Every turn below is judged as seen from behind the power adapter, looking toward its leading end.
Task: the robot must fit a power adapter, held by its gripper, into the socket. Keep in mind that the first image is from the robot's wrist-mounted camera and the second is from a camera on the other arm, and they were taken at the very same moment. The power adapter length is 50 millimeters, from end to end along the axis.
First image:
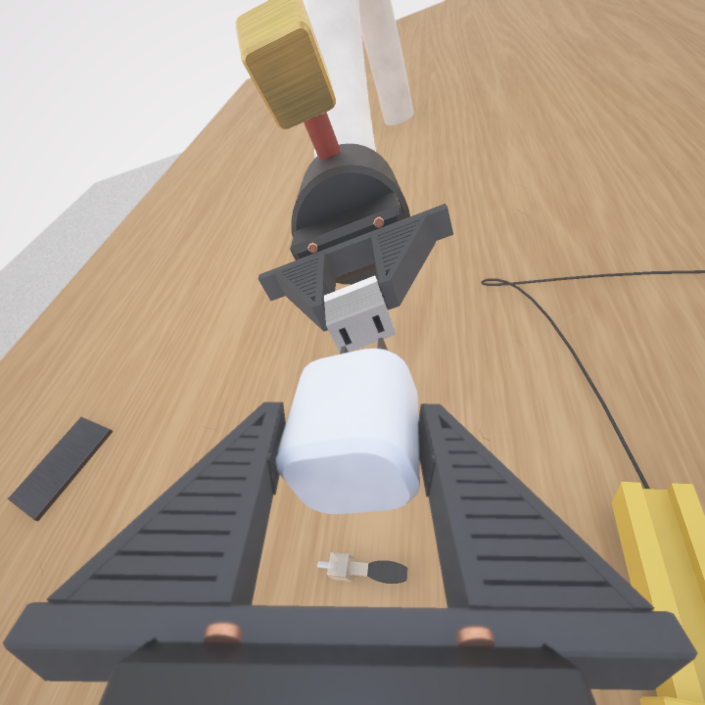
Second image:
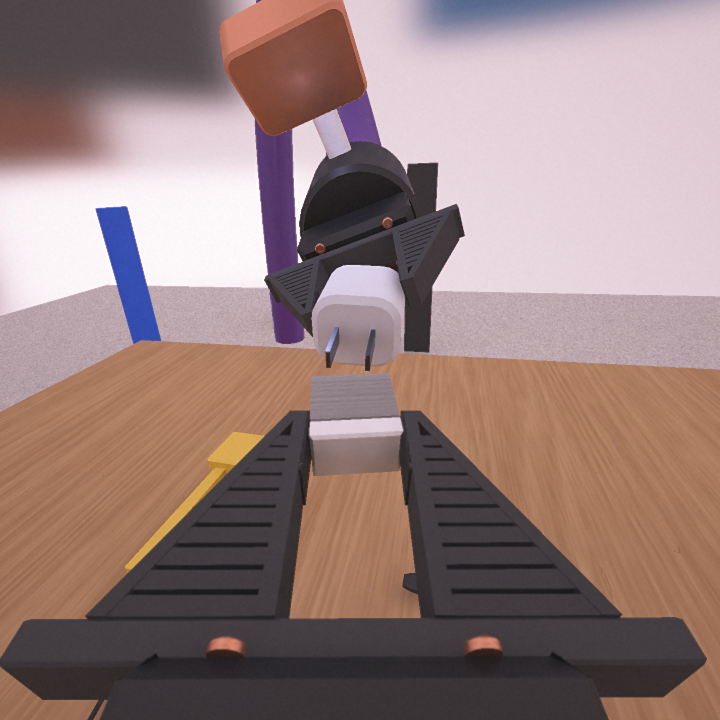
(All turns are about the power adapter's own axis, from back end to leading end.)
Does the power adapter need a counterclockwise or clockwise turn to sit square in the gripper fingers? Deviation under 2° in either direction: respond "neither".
clockwise
